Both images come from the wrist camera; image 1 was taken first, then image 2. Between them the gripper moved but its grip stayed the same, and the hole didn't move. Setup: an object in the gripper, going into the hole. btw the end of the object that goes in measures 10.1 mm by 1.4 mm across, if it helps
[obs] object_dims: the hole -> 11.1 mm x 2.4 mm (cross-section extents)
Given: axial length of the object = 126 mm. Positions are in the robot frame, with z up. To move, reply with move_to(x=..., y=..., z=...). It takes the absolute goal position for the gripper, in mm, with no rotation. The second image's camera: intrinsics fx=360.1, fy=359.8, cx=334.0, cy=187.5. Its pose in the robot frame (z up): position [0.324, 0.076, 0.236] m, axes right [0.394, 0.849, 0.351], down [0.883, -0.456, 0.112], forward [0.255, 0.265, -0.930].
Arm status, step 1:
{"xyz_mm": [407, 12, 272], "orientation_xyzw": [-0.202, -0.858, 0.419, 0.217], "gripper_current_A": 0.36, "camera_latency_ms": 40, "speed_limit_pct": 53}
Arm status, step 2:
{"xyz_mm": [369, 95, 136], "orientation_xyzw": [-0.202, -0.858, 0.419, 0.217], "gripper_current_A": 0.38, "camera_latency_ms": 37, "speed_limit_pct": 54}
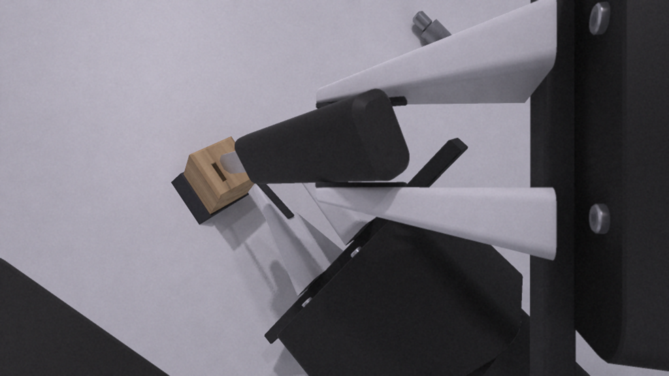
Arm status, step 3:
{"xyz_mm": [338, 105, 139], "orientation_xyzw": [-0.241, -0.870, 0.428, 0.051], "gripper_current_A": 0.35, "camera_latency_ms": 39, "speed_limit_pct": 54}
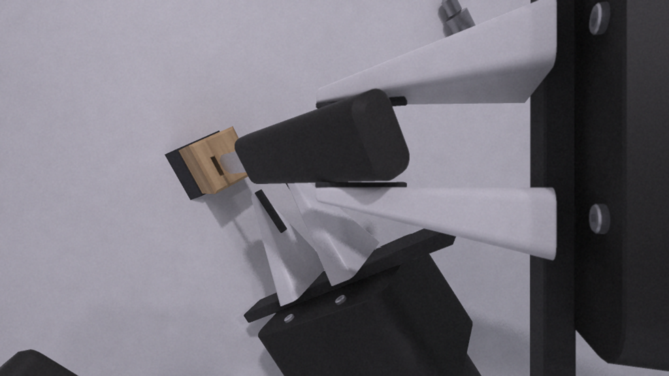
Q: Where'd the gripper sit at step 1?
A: [407, 12, 272]

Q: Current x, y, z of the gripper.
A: [338, 105, 139]
